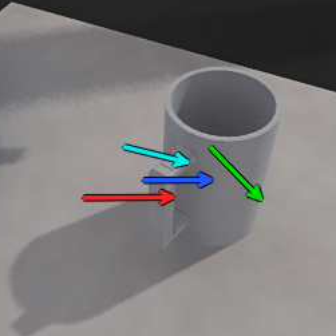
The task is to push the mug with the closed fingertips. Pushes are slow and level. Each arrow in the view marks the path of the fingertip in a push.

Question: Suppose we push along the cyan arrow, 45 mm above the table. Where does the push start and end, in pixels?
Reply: From (125, 147) to (186, 162)

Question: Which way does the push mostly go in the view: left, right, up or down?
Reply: right

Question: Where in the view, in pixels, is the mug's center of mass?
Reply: (209, 171)

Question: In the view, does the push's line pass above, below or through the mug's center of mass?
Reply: Through it

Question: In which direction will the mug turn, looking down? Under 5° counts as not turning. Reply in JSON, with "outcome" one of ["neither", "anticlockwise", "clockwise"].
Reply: {"outcome": "neither"}
